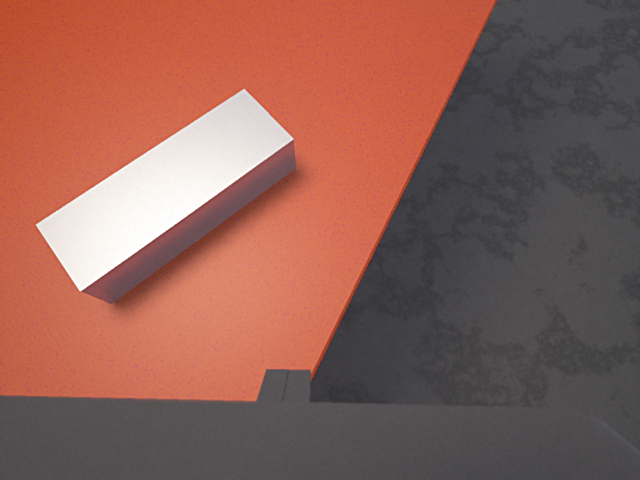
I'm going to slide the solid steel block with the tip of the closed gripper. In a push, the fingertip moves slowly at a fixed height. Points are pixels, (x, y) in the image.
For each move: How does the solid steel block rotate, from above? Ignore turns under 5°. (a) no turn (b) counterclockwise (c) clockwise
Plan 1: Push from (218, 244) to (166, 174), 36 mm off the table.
a
